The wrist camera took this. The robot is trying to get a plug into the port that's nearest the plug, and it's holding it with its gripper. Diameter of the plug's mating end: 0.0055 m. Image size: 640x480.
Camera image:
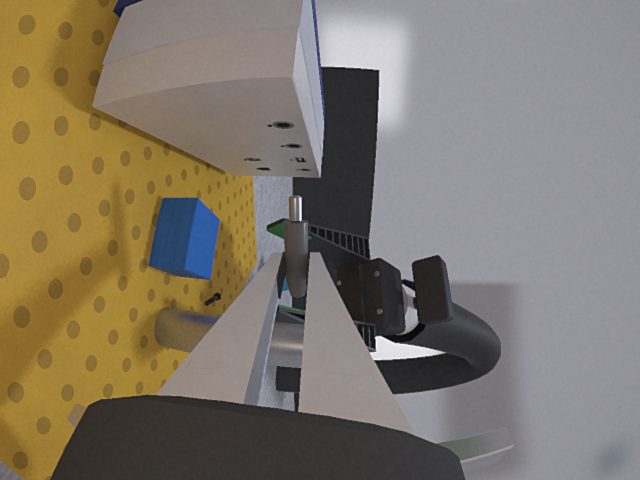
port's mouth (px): (283, 125)
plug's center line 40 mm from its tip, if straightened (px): (290, 290)
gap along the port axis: 29 mm
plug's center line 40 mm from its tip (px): (297, 285)

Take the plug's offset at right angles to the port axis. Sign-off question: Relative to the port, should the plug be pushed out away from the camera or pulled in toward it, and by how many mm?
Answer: In toward the camera, 5 mm

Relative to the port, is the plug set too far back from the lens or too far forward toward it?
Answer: Too far back from the lens, 5 mm.

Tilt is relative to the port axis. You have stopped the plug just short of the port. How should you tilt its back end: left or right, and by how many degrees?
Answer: Left, 4°
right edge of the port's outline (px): (290, 125)
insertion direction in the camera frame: [0.05, -1.00, -0.06]

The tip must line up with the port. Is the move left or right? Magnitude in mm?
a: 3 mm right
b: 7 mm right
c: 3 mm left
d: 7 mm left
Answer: d

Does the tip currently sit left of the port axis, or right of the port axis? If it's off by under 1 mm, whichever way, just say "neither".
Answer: right
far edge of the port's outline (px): (283, 127)
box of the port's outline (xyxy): [276, 122, 290, 127]

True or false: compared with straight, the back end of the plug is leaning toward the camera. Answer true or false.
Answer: false
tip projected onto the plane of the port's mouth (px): (299, 130)

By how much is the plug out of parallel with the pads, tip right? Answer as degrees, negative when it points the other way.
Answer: 0
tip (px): (295, 195)
